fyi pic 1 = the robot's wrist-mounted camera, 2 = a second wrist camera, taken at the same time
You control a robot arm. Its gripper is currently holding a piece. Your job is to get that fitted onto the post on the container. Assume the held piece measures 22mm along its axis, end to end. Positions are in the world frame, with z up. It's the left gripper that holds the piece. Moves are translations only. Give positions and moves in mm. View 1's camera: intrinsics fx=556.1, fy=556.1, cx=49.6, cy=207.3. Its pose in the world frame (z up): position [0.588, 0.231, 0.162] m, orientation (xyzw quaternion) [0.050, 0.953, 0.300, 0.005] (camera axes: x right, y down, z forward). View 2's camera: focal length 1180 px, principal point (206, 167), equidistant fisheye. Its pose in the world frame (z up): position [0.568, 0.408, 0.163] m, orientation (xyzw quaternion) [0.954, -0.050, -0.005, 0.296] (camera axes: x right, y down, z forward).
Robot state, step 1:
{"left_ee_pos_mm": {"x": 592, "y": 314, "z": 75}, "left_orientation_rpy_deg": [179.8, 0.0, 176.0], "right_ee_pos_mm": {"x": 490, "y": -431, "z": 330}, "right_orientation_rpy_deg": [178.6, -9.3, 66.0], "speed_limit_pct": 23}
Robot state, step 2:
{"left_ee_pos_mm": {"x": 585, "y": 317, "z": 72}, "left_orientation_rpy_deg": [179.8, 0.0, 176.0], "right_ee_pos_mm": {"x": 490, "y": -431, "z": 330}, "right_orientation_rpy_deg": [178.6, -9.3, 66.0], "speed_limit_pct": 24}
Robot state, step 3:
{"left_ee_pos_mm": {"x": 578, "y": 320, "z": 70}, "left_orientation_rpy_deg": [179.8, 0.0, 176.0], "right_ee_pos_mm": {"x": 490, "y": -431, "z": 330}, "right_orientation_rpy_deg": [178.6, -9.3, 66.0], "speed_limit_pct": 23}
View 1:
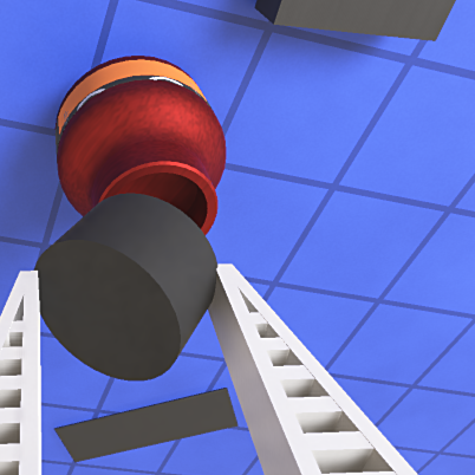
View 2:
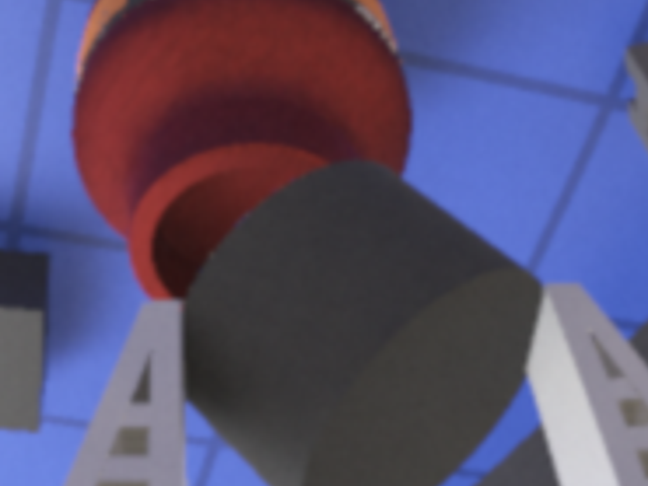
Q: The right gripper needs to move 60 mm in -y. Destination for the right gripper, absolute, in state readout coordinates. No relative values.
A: {"x": 490, "y": -491, "z": 330}
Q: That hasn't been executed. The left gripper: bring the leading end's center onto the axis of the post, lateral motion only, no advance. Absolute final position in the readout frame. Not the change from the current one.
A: {"x": 573, "y": 317, "z": 70}
